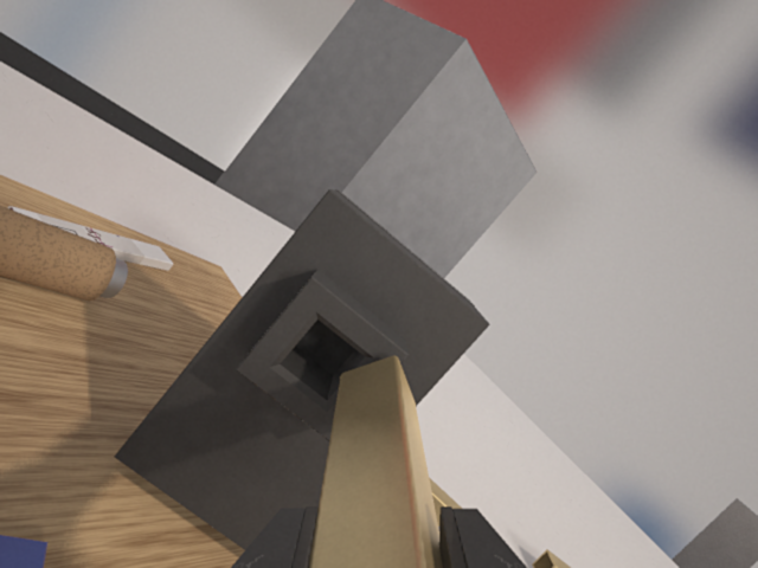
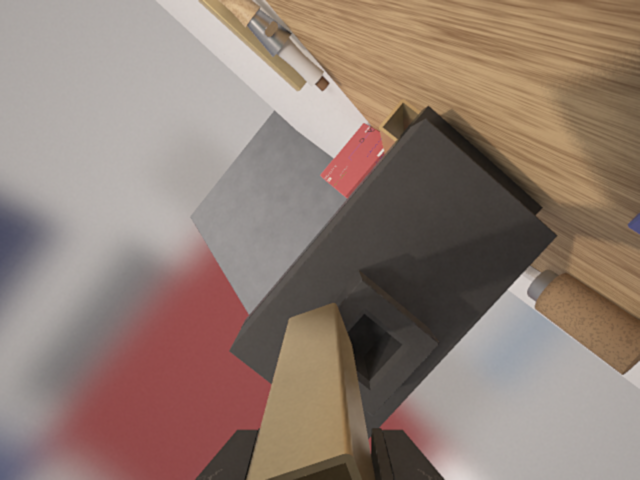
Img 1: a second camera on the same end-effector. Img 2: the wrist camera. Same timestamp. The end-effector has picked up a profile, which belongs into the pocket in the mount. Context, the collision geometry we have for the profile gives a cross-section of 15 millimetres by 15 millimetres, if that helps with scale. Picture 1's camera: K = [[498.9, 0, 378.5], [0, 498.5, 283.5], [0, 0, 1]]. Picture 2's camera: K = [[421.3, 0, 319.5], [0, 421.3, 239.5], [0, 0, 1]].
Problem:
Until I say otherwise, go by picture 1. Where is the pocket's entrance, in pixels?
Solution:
[321, 362]
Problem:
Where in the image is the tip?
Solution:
[378, 391]
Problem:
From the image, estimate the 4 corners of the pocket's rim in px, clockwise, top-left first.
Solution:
[316, 320], [365, 358], [326, 403], [278, 366]
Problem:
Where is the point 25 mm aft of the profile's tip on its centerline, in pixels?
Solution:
[379, 442]
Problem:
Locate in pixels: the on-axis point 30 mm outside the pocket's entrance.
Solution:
[304, 414]
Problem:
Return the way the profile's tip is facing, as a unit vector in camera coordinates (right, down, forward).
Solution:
[-0.01, -0.20, 0.98]
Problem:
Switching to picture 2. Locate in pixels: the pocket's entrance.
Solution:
[367, 349]
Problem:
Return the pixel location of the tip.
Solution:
[320, 333]
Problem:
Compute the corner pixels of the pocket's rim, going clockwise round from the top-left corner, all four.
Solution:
[364, 315], [403, 346], [370, 383], [331, 352]
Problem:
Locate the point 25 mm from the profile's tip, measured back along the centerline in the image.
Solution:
[319, 370]
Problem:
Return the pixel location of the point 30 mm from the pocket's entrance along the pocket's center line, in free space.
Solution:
[381, 401]
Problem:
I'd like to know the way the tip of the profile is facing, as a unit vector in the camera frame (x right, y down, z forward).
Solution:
[0.01, -0.12, 0.99]
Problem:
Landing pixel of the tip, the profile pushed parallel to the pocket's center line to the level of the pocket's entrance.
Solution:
[320, 329]
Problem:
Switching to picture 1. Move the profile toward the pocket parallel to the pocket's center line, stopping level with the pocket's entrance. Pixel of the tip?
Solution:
[378, 386]
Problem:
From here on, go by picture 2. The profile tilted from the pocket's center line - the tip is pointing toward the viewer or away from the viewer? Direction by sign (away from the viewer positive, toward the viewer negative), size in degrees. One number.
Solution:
1
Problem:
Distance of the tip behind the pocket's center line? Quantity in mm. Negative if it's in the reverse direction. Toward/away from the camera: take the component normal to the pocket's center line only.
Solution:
-8
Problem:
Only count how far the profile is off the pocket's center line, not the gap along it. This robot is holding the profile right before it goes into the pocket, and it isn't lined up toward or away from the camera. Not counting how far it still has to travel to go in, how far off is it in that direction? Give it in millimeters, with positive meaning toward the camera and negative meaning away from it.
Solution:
+8 mm
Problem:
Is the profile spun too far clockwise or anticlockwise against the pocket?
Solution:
clockwise
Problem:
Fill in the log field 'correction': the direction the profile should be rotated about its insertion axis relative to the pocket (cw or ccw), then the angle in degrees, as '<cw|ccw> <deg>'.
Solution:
ccw 30
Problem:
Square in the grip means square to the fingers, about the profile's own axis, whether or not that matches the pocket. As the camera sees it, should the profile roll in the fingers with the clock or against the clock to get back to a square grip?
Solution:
with the clock
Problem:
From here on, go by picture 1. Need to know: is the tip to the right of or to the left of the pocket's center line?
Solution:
Right
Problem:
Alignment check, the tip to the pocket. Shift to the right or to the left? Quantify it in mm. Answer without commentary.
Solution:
Left, 15 mm
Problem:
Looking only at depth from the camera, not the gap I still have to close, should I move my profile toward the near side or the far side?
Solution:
Toward the near side.
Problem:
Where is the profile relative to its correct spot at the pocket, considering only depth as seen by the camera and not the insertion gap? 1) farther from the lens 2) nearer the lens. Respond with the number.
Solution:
1
